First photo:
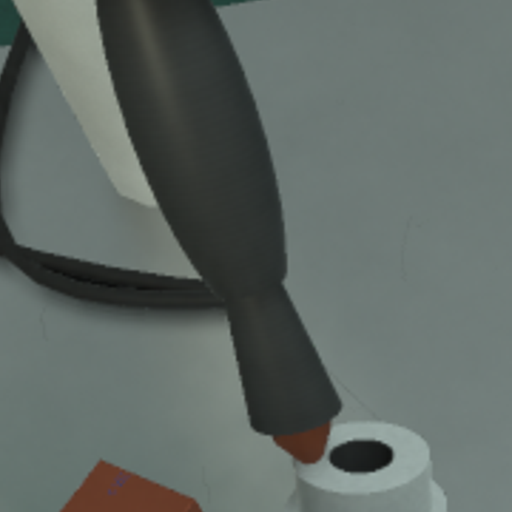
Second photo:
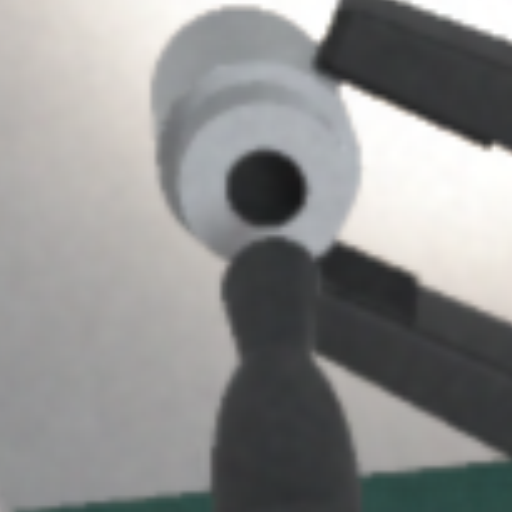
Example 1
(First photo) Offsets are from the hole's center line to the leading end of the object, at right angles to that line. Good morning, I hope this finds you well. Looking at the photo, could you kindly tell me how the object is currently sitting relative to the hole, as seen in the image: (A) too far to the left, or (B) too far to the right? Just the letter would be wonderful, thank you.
A
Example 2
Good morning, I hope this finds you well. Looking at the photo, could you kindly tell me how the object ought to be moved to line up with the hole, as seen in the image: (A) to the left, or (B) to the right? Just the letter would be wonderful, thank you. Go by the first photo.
B
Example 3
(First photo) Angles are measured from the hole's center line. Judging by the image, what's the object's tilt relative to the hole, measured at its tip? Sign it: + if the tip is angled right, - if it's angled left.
11°
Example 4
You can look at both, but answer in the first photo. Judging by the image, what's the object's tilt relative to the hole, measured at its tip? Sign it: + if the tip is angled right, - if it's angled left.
11°
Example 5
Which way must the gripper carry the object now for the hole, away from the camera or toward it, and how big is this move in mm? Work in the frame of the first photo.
Away from the camera, 0.9 mm.
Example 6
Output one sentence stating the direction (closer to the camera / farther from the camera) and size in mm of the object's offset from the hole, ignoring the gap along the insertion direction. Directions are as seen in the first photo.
The object is 0.9 mm closer to the camera.
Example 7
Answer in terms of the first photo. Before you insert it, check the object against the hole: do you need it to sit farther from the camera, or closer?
Farther
